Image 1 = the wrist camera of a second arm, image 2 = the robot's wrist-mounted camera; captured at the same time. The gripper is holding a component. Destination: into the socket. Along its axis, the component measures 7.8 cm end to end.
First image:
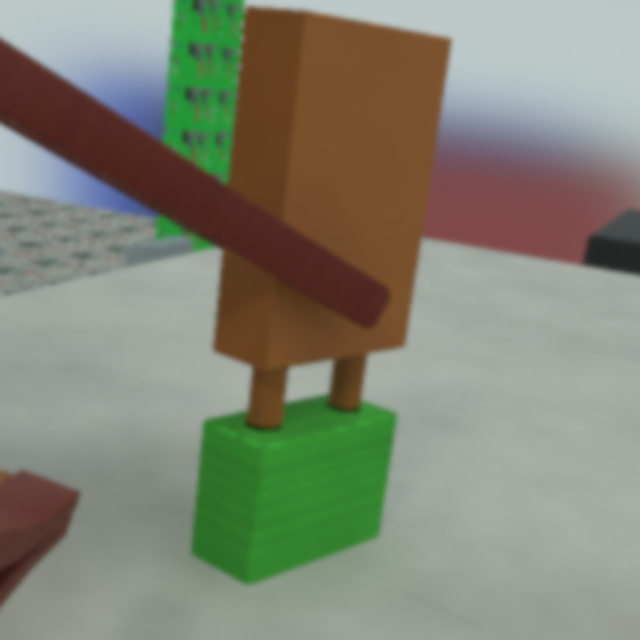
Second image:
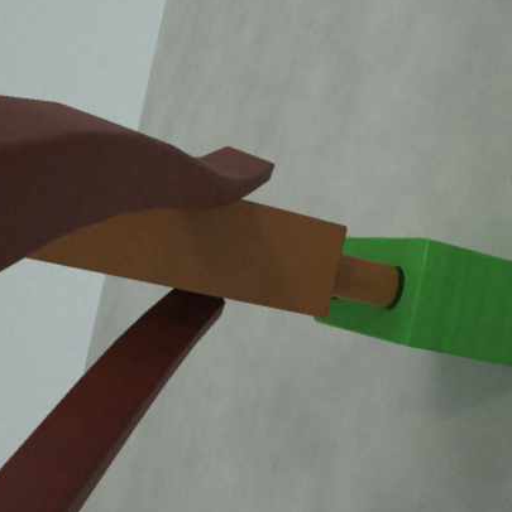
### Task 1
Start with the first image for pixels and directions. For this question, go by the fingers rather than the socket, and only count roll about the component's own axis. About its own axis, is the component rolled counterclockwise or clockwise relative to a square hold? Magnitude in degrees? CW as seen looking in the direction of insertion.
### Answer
20 degrees counterclockwise
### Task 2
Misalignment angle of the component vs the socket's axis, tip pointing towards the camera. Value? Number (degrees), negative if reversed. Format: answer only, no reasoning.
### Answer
0
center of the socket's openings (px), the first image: (305, 416)
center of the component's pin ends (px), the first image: (305, 414)
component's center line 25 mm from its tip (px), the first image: (320, 298)
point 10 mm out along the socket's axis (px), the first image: (310, 371)
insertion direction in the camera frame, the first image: [-0.12, 0.94, 0.32]
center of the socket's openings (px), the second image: (363, 283)
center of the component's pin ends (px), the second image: (361, 282)
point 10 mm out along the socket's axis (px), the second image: (315, 272)
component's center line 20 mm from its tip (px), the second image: (260, 259)
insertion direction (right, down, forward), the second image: [0.85, 0.26, 0.45]
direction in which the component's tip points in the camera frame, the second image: [0.85, 0.26, 0.45]
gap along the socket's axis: 0.5 mm
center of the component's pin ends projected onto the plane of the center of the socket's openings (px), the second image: (363, 283)
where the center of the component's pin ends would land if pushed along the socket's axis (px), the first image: (305, 416)
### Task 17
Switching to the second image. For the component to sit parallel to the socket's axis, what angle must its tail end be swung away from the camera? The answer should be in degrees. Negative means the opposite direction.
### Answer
0
